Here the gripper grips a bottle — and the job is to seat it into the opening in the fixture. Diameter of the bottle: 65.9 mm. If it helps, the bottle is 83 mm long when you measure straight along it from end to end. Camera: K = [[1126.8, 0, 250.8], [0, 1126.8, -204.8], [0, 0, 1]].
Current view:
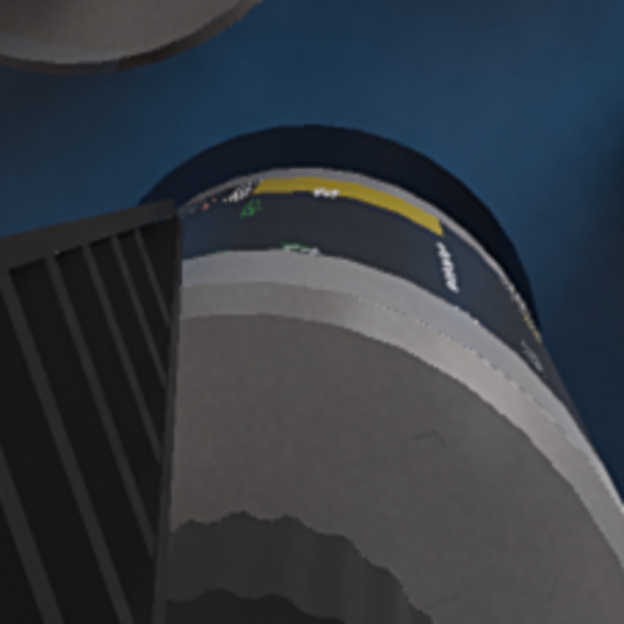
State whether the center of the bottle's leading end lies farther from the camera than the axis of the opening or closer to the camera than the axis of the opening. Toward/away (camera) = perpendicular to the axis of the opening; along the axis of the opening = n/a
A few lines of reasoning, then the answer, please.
Leading end at (311, 416), opening at (312, 347)
Gap along the axis ≈ 15.3 mm
Pushed straight in, it lands at (310, 356)
Its miss has a component of 8.5 px farther from the camera
Scale that way ≈ 6.48 px/mm
Offset = 8.5 / 6.48 = 1.3 mm
=> Farther
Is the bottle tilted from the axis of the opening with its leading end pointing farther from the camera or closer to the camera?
Farther
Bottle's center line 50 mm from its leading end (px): (280, 604)
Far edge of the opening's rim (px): (314, 566)
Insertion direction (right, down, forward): [0.05, -0.05, 1.00]
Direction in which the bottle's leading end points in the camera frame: [0.11, 0.18, 0.98]
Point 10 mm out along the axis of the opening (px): (312, 385)
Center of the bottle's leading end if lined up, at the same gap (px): (312, 407)
